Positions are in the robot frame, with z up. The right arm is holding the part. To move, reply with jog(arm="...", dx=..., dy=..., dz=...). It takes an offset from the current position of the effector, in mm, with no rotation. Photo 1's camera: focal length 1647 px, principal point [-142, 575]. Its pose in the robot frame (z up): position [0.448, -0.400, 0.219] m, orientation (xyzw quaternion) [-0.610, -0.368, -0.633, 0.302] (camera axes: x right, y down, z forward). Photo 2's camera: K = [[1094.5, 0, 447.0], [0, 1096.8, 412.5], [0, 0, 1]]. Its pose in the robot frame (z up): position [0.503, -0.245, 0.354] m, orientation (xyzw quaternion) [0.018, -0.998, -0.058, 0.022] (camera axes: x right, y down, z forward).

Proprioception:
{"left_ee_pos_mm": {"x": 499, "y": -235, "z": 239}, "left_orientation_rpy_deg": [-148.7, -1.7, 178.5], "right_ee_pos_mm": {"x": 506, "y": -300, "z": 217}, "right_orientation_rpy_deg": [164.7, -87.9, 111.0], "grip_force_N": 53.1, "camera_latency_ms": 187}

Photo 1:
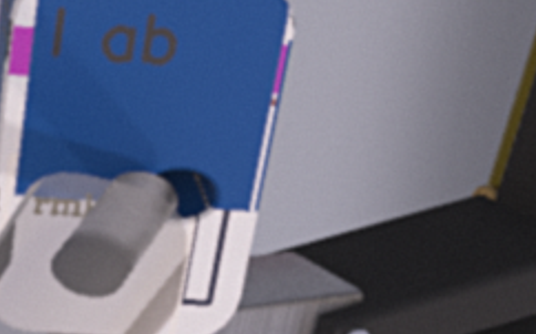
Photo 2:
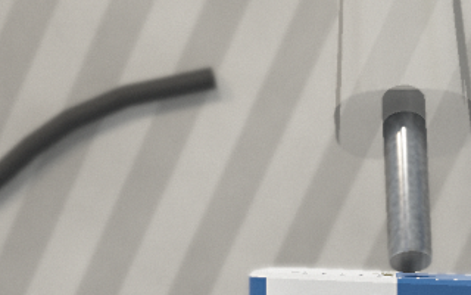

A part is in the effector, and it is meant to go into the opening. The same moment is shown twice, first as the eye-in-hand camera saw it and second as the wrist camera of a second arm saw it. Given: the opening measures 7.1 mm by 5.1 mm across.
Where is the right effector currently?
{"x": 506, "y": -300, "z": 217}

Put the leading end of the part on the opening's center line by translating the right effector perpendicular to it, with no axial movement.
jog(arm="right", dx=0, dy=0, dz=4)

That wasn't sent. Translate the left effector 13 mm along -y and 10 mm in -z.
jog(arm="left", dx=0, dy=-13, dz=-10)
